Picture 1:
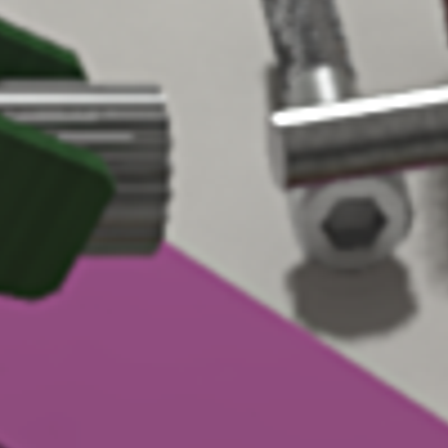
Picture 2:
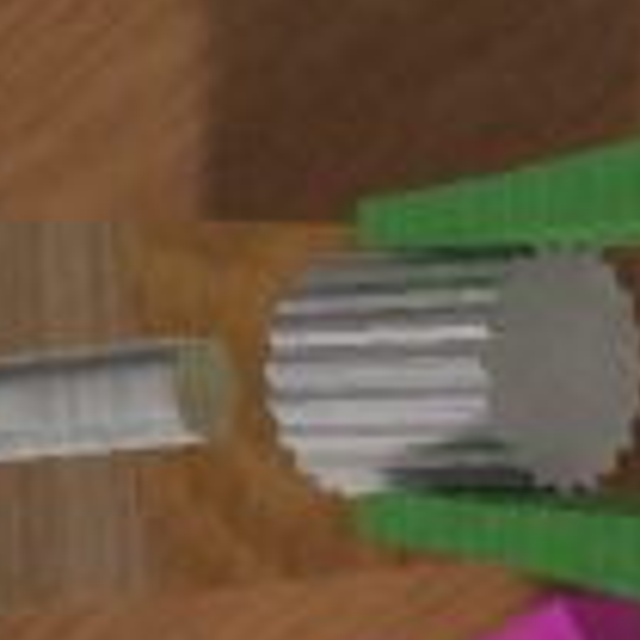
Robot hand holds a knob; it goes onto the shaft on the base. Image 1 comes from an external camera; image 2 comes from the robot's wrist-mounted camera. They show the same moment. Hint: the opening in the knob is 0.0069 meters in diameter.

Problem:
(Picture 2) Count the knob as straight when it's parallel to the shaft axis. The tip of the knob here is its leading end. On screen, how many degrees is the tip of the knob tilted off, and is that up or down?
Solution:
2.9°, up
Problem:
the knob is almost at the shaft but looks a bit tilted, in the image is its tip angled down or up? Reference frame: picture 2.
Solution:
its tip is angled up.
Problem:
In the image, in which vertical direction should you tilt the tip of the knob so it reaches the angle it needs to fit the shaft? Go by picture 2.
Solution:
Down
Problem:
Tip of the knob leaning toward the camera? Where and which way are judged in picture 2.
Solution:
No
